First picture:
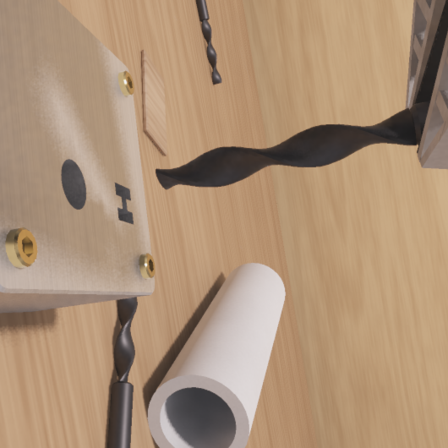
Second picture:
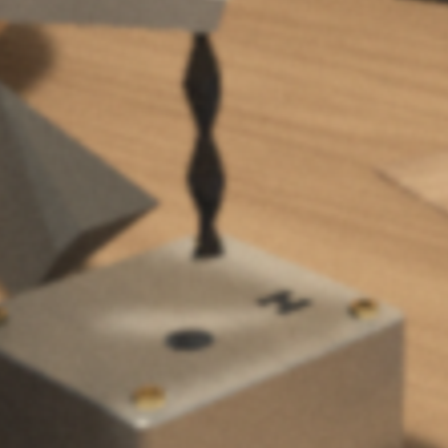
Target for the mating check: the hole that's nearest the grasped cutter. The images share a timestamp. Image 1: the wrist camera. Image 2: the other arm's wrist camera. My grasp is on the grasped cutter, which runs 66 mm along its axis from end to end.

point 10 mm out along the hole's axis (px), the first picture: (133, 172)
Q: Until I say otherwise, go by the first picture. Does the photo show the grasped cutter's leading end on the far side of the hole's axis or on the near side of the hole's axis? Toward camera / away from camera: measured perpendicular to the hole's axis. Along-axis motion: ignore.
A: far side
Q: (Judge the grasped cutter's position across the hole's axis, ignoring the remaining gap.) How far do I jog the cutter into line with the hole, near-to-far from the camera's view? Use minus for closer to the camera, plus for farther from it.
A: -3.0 mm
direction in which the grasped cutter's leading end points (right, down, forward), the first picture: [-0.95, 0.17, 0.27]
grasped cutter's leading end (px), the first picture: (162, 179)
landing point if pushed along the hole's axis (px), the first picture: (85, 194)
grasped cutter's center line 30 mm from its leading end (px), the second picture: (201, 63)
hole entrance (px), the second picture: (189, 339)
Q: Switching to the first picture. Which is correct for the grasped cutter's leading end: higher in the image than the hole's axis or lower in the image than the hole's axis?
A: lower
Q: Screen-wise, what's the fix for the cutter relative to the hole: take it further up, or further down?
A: Take it further up on the screen.
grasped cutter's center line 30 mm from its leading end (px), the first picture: (363, 136)
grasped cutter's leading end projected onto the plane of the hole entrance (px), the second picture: (210, 335)
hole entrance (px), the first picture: (74, 184)
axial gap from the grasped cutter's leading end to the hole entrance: 13.1 mm
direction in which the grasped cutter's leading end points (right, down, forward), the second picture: [-0.04, 0.91, 0.41]
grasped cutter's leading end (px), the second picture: (208, 256)
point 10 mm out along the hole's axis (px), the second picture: (186, 279)
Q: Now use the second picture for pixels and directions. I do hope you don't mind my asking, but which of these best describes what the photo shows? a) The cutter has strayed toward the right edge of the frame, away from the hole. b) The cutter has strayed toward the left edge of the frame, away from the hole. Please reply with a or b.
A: a
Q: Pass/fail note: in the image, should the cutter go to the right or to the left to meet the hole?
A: To the left
